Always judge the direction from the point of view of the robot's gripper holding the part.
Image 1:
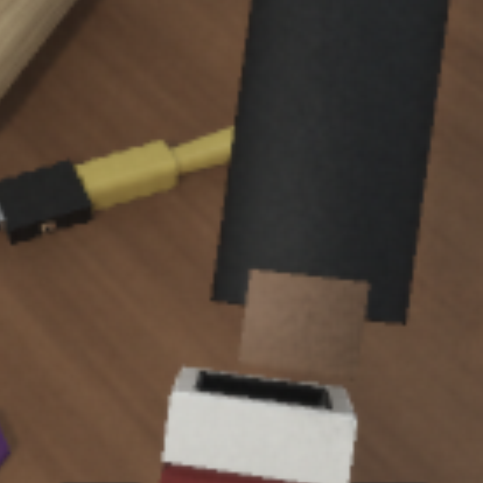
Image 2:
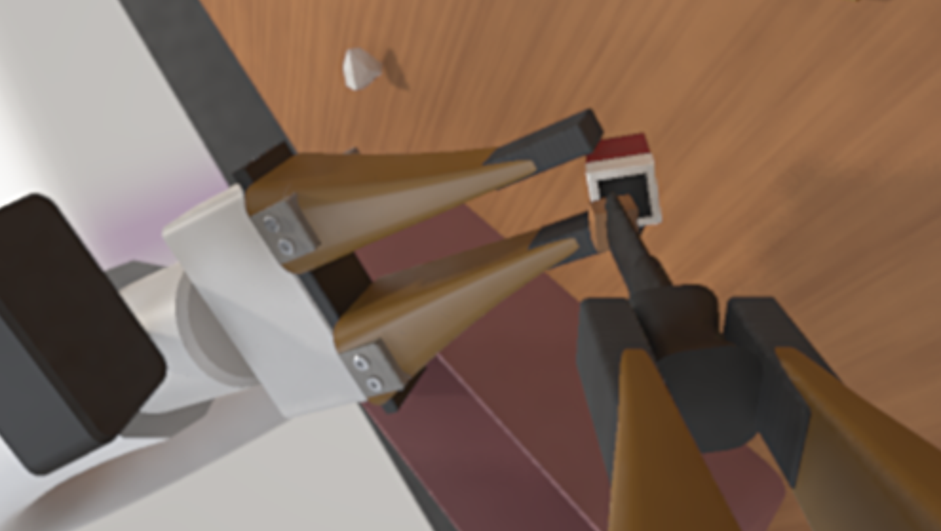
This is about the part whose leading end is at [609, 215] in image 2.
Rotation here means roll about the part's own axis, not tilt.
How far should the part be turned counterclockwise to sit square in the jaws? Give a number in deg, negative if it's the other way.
-8
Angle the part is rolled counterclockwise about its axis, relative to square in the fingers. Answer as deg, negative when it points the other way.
8
